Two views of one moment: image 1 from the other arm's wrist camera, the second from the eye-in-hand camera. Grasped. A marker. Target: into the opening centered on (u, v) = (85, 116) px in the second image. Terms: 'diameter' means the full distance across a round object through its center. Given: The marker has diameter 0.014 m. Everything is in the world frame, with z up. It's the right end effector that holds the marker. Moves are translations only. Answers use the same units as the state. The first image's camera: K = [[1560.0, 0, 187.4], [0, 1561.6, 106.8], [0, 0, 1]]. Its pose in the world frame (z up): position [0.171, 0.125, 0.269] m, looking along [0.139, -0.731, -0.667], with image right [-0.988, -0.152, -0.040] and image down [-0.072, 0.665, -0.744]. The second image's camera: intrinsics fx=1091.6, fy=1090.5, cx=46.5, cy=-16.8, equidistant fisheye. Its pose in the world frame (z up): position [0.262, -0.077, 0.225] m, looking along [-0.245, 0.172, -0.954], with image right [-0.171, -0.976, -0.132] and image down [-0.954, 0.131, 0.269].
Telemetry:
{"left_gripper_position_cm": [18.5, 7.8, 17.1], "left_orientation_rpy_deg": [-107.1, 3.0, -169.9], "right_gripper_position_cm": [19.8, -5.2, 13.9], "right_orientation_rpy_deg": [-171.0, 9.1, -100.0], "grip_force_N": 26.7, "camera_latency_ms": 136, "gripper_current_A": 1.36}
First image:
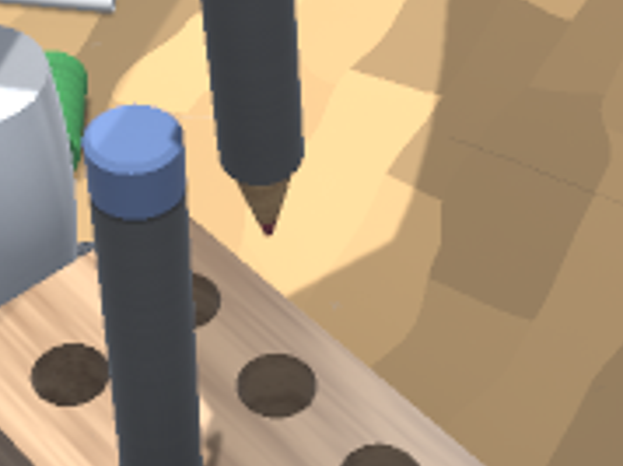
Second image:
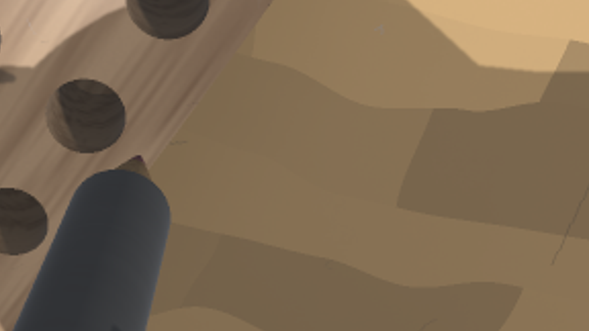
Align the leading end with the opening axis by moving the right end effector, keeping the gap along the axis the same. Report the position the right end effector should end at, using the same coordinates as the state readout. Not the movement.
[19.5, -4.1, 13.9]

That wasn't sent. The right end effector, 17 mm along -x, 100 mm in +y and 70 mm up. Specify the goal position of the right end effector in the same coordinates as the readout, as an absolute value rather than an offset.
[18.1, 4.8, 20.9]
